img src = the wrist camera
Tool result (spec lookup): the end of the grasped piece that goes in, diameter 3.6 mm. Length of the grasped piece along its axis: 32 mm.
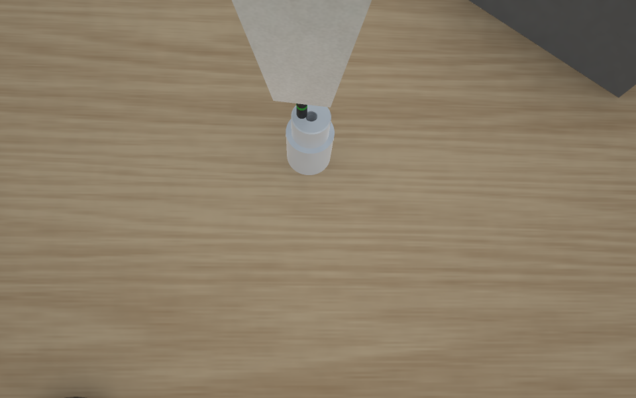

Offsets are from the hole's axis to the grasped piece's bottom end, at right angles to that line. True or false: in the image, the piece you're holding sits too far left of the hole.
True
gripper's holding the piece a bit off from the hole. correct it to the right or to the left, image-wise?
to the right
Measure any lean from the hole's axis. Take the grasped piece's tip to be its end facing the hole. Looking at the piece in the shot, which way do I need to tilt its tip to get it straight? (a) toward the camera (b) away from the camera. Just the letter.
a
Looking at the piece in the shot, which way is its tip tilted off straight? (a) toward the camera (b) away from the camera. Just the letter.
b
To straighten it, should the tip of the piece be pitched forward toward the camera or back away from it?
The tip should be pitched forward toward the camera.
